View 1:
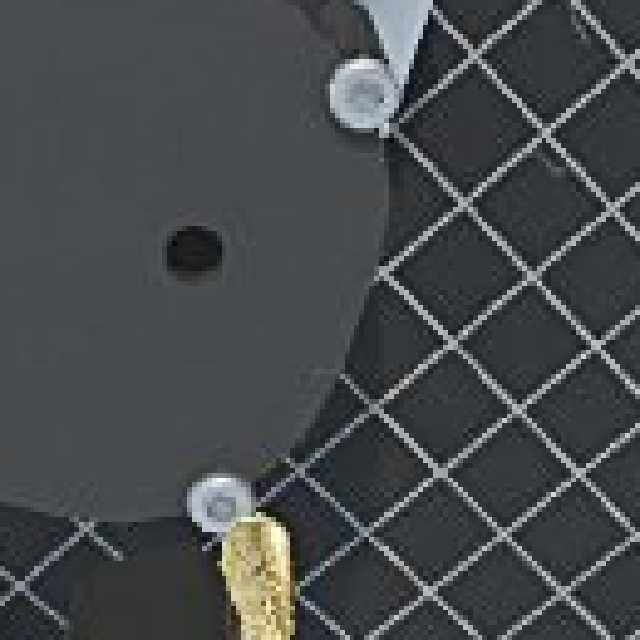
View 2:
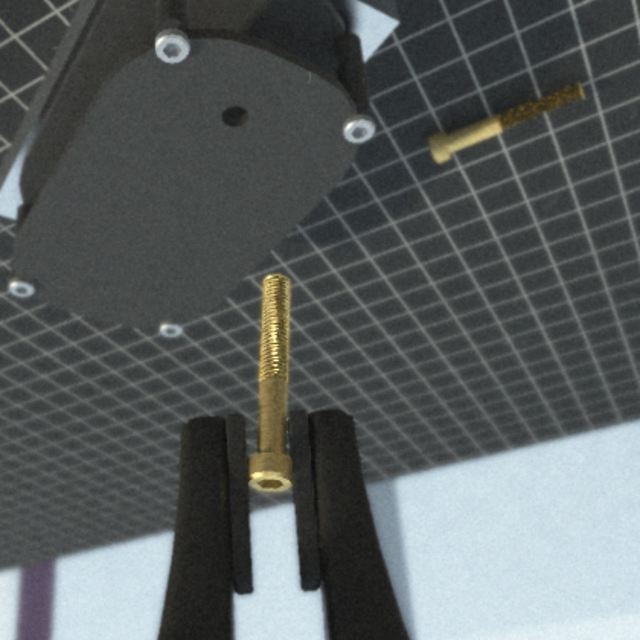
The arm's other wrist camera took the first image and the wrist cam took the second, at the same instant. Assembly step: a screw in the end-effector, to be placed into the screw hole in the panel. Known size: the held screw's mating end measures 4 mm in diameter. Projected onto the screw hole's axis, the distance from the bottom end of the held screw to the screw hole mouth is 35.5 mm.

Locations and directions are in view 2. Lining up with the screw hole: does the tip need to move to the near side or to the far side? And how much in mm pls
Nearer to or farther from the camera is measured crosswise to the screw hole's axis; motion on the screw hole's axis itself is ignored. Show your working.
View 2: tip at [276, 281], screw hole at [235, 116]
View 1: tip at [256, 544], screw hole at [194, 255]
Let g be the gap along the axis, d the offset away from view 2's camera, and s the offset to the right in view 2
s ≈ 4.7 mm
In view 2 it looks 22.8 mm out along the axis: 0.7 g + 0.72 d - 0.02 s = 22.8
In view 1 it looks 4.1 mm across the axis (right is positive): -0.94 d + 0.34 s = 4.1
Solving: g = 35.4 mm, d = -2.7 mm
Answer: 2.7 mm to the far side
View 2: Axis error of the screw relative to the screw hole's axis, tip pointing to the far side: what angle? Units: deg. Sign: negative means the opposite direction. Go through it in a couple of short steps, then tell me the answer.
If it were straight, the screw would be seen about 55° from end-on
It's seen about 55° from end-on
Its tail end leans 55 - 55 = 0°
Answer: 0
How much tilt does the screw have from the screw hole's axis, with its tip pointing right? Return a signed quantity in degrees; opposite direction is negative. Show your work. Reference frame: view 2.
Tip at [276, 281]
30 mm back along its center line: [270, 474]
If it were straight, that would be at [291, 473]
The difference has a component of 20.9 px left
At about 7.81 px/mm, that's 20.9 / 7.81 = 2.7 mm
Its tail end leans asin(2.7 / 30) = 5° that way, so its tip points right
Answer: 5
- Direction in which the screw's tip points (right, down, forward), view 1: [0.03, -0.39, 0.92]
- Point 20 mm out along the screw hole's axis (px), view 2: [240, 211]
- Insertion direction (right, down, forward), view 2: [-0.03, -0.89, 0.45]
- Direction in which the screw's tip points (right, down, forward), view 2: [0.06, -0.89, 0.44]
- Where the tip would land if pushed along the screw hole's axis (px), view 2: [263, 102]
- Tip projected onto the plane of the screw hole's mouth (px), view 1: [246, 300]
